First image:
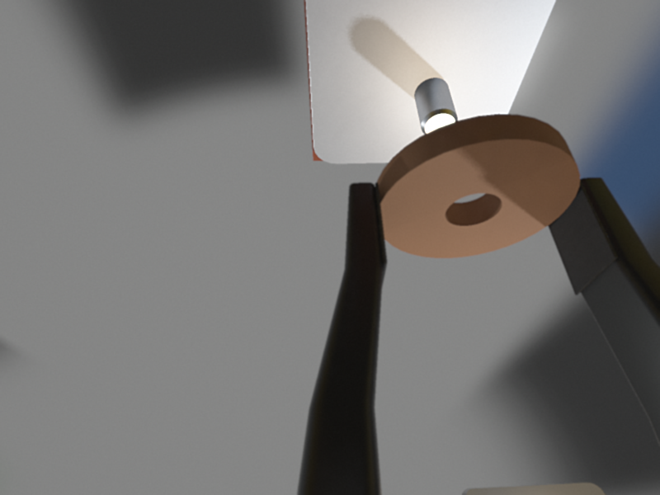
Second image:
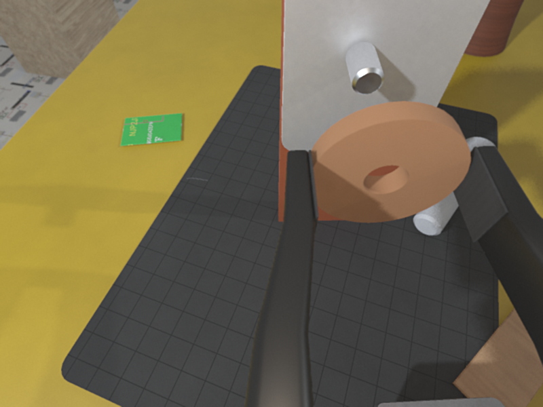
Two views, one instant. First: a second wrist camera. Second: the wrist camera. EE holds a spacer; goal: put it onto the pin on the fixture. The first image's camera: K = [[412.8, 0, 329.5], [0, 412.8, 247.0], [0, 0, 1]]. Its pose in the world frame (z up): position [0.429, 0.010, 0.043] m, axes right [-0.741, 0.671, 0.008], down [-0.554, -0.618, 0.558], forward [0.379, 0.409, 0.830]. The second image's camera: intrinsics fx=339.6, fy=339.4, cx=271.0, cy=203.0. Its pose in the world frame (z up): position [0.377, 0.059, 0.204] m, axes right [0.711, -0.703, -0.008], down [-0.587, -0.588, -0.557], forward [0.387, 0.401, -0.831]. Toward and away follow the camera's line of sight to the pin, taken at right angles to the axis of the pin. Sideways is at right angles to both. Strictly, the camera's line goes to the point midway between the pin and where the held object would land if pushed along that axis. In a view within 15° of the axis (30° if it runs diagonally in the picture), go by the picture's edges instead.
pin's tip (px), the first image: (439, 126)
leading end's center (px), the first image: (466, 186)
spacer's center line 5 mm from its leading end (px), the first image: (470, 202)
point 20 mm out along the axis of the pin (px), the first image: (452, 173)
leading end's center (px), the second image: (381, 162)
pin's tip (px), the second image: (368, 83)
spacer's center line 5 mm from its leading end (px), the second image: (384, 174)
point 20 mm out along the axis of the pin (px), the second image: (379, 123)
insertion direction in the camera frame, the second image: [-0.02, -0.83, 0.56]
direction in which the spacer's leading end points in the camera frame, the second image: [0.00, -0.80, 0.60]
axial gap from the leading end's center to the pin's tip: 30.7 mm
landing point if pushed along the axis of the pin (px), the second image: (364, 98)
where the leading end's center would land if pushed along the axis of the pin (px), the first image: (445, 108)
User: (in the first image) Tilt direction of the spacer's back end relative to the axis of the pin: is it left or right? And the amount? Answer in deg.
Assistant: 0.0 degrees
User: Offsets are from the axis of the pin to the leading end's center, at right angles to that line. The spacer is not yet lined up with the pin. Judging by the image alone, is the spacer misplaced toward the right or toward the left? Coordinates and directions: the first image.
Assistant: Toward the right
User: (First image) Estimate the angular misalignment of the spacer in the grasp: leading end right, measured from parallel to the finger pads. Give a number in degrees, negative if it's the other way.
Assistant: -1.2
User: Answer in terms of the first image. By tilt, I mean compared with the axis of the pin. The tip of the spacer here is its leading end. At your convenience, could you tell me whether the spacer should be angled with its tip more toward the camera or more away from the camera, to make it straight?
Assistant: Away
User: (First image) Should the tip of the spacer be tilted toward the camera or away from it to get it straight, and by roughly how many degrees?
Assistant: Away from the camera, 3.0°
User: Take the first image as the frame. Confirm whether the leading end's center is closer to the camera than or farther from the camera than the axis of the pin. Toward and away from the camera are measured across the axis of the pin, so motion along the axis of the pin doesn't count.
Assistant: closer
